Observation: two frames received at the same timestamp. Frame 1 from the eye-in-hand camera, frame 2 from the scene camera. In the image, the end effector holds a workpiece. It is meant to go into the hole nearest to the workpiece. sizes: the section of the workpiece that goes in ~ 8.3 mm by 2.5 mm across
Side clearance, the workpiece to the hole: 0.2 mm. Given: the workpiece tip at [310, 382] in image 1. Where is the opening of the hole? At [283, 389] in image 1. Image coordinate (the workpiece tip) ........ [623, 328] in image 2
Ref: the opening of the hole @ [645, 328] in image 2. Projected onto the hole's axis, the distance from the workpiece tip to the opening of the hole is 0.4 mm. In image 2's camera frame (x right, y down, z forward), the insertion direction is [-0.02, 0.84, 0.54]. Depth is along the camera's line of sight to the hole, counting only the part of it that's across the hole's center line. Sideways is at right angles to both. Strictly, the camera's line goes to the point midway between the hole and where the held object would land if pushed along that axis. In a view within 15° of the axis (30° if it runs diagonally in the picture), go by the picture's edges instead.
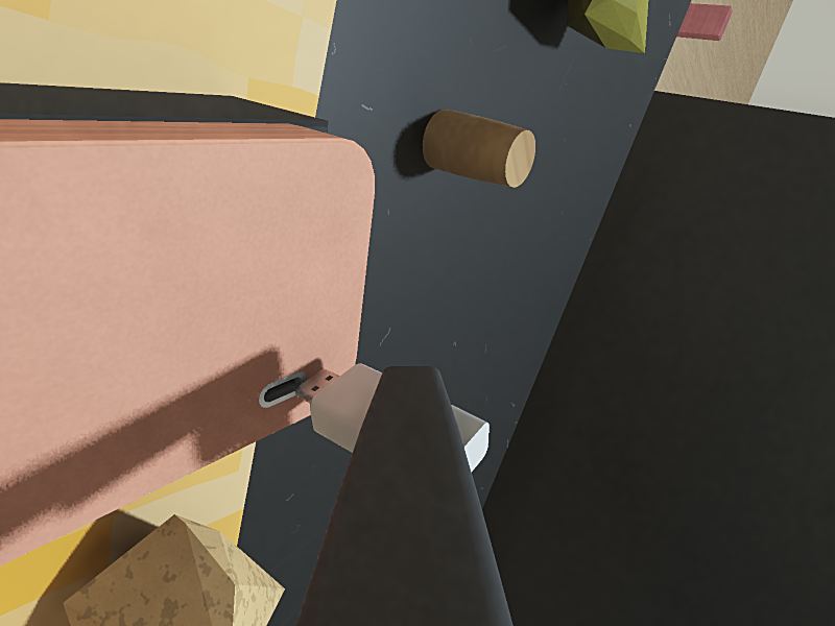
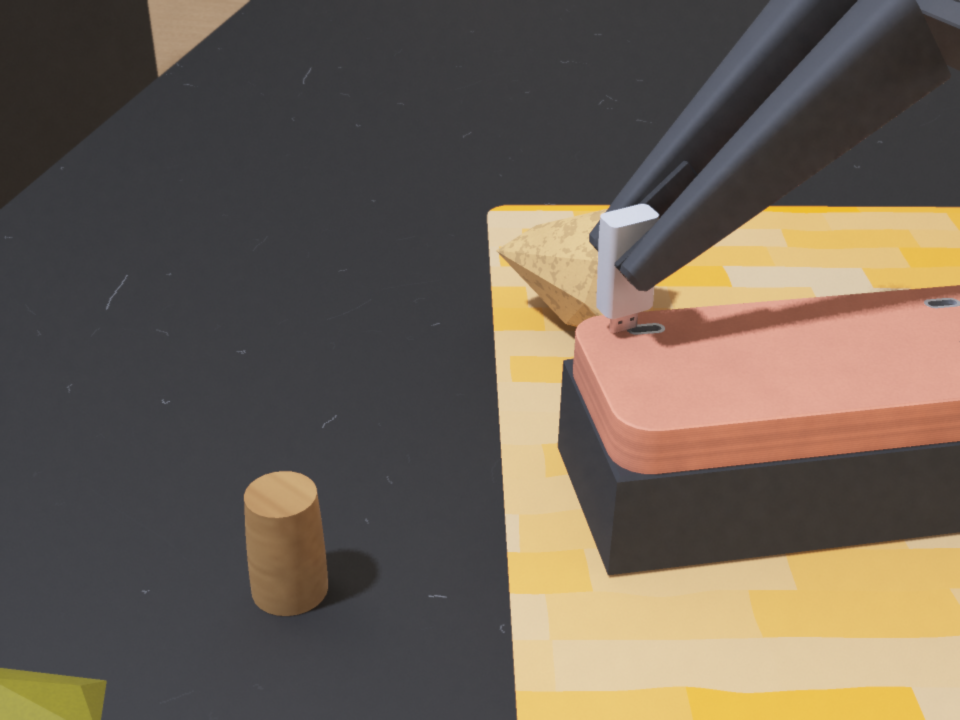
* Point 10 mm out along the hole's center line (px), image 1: [320, 414]
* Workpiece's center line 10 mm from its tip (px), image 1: [349, 401]
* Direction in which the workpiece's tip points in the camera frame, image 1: [-0.81, -0.30, 0.51]
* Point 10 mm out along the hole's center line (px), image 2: [649, 297]
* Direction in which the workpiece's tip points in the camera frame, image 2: [0.03, 0.80, 0.59]
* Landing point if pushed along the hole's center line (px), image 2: [623, 329]
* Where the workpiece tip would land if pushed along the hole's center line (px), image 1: [309, 381]

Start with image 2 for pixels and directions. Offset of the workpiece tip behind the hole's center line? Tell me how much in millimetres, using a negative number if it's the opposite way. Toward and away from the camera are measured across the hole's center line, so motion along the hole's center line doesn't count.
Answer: -1.5

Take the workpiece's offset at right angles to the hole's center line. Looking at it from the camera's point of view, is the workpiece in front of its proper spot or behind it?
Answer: front

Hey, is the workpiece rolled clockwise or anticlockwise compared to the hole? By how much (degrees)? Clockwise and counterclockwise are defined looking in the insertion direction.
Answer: Anticlockwise, 13°

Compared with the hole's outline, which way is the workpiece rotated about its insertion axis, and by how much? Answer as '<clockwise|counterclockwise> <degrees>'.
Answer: counterclockwise 13

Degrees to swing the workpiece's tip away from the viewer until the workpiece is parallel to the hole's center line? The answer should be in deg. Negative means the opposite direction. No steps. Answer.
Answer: -4

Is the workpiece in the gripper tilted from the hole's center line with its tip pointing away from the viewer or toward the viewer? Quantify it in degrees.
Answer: Away, 4°

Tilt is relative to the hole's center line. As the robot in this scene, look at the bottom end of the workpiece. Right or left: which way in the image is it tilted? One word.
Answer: right

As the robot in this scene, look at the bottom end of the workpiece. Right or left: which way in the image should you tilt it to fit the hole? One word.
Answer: left

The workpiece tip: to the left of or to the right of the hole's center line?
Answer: Left

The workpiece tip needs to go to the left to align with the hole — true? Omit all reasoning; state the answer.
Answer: No

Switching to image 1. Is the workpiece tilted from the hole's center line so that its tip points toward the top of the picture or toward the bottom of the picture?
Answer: Down

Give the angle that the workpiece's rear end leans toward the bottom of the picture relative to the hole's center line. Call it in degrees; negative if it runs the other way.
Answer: -4
